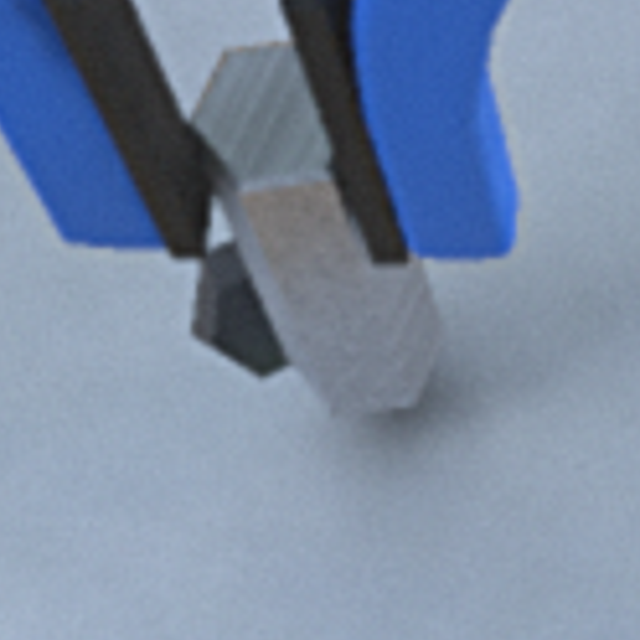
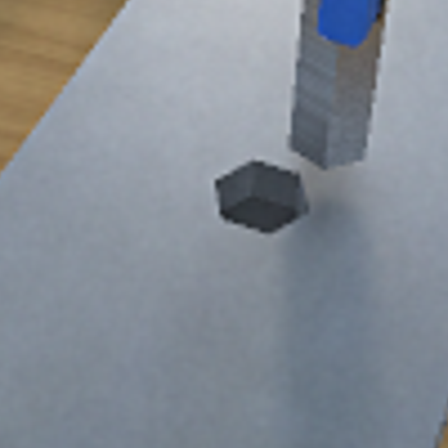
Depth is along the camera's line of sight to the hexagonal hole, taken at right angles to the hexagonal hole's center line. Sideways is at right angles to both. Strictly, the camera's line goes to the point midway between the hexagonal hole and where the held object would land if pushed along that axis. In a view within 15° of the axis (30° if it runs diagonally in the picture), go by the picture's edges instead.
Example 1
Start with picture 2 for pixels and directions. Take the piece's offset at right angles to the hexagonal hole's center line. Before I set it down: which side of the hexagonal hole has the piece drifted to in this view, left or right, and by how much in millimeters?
Right, 7 millimeters

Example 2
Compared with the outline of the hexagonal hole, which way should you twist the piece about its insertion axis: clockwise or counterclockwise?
Twist it counterclockwise.

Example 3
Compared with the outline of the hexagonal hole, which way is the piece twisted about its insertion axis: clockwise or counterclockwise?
It's twisted clockwise.

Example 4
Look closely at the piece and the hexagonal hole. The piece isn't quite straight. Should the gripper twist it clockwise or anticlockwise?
anticlockwise

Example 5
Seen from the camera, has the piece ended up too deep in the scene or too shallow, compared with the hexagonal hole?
Too deep
